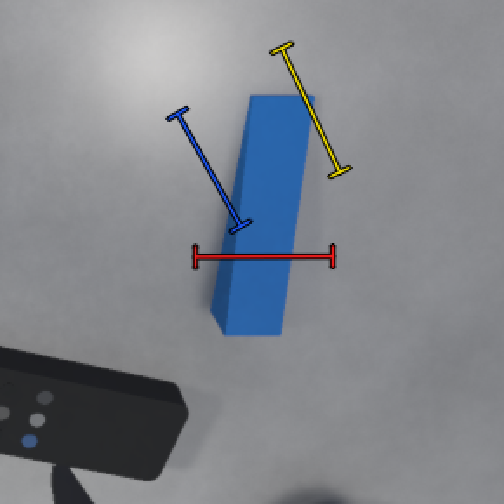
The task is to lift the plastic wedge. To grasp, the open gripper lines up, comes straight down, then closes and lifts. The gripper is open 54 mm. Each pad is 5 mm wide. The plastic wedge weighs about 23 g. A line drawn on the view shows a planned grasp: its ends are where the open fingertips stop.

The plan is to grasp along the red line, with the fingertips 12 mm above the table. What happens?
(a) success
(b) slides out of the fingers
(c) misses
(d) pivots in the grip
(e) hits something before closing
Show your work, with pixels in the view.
Open fingertips: (195, 257) and (332, 256)
Way in: clear.
The fingers overlap it by 3 mm from their tips.
Width at the pads: 22 mm
Once gripped, the pads press on it head-on.
Weight: about 23 g
Center of mass: (257, 245), 3 mm horizontally from the middle of where it's gripped
The pads can hold that.
Answer: a
